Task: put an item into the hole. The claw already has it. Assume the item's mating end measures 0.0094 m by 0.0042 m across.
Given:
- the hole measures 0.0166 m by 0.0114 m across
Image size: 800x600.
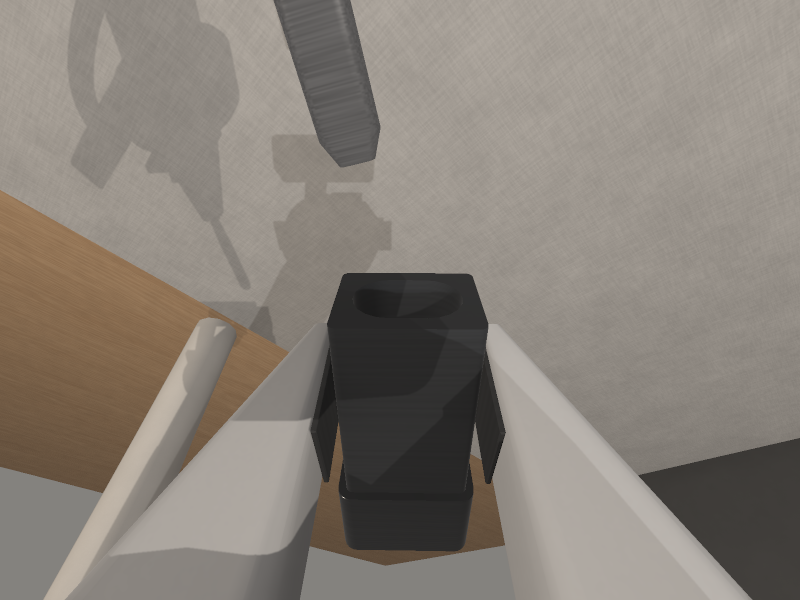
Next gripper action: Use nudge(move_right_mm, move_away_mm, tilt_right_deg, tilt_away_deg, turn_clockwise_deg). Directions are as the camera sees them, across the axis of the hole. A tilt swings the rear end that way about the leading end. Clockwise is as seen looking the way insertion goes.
nudge(7.0, -11.3, 13, 0, 0)
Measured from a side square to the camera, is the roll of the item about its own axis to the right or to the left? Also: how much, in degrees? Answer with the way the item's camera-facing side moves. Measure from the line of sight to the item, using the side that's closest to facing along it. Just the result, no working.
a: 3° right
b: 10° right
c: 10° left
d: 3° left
c
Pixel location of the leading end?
(357, 162)
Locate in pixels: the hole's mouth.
(407, 297)
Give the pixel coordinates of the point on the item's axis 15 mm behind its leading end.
(325, 47)
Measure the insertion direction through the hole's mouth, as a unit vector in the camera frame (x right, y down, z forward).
[0.00, 0.86, 0.51]
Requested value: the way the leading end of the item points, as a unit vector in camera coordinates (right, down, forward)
[0.23, 0.83, 0.51]
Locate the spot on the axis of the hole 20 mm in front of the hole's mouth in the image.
(408, 158)
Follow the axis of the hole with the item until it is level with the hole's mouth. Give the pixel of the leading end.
(363, 266)
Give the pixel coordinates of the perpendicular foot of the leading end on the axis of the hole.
(408, 178)
